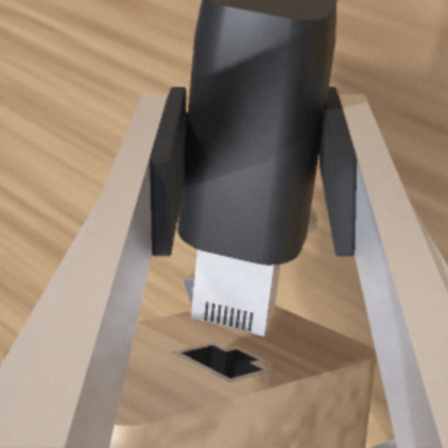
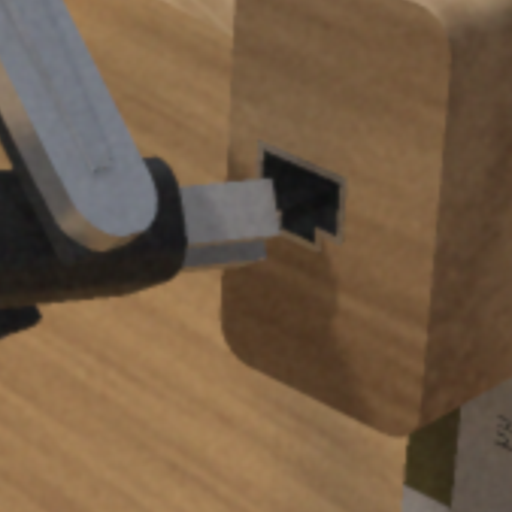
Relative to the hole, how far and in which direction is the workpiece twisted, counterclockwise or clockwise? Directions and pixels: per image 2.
It's twisted 34.3° counterclockwise.
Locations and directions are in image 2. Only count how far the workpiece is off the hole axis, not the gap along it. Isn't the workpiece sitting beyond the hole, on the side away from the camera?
Yes
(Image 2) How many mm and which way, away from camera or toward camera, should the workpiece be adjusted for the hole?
1 mm toward the camera.
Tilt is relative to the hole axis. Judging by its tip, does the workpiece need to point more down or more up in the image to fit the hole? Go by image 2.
up
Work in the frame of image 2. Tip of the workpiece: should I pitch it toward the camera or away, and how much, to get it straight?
Away, 3.3°
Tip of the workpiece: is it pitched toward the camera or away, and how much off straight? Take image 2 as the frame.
Toward, 3.3°
